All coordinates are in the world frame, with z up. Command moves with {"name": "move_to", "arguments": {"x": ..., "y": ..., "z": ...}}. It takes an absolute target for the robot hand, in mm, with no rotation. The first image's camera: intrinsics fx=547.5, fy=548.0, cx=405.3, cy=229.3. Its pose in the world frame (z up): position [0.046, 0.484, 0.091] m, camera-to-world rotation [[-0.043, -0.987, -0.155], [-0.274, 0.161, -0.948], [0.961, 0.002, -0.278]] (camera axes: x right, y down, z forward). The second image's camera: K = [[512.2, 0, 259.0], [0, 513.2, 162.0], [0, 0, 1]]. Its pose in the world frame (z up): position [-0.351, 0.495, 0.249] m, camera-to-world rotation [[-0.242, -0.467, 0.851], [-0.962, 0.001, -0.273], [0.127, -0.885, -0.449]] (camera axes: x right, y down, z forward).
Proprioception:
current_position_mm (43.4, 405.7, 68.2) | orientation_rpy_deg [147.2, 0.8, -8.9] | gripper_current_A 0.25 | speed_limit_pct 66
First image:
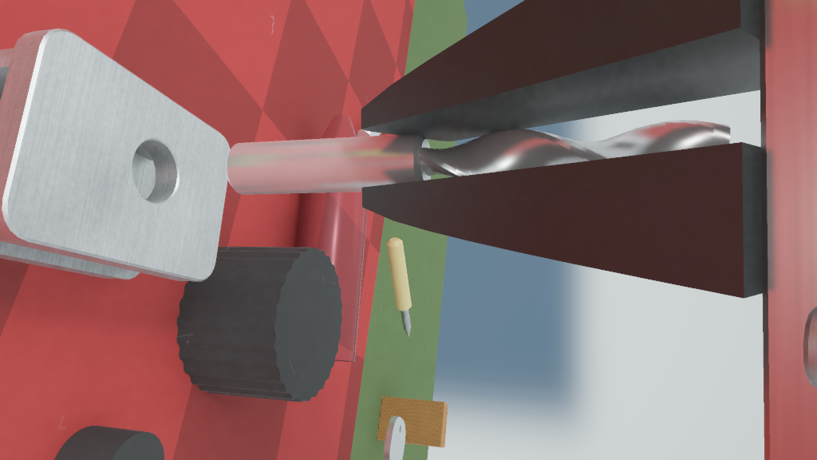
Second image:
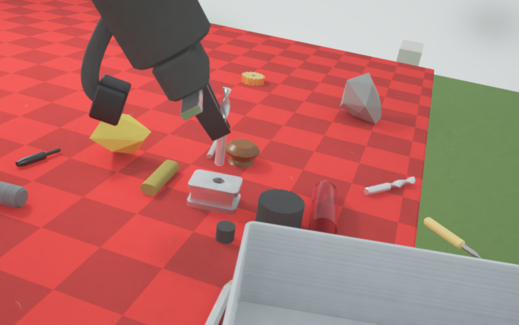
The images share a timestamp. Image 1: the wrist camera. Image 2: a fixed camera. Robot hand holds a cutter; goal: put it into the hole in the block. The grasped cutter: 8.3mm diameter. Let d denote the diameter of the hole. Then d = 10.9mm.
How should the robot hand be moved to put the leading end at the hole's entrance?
{"name": "move_to", "arguments": {"x": 43.4, "y": 404.5, "z": 51.5}}
